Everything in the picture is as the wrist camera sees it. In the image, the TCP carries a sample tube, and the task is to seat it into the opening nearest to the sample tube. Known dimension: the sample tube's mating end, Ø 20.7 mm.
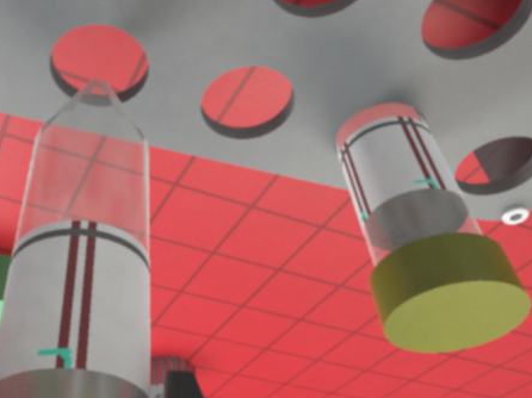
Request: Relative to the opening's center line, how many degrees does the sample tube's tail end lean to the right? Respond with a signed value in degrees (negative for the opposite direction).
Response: 0
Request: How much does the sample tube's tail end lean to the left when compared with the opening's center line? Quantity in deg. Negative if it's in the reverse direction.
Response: 0
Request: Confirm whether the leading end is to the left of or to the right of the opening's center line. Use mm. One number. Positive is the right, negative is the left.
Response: 0
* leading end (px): (97, 89)
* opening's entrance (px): (99, 68)
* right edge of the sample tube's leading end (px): (110, 90)
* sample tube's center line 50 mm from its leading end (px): (77, 303)
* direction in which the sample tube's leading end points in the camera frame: [-0.01, -0.71, 0.70]
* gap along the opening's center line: 7 mm
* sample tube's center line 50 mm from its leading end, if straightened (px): (75, 302)
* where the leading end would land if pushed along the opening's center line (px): (100, 68)
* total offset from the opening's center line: 0 mm
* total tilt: 0°
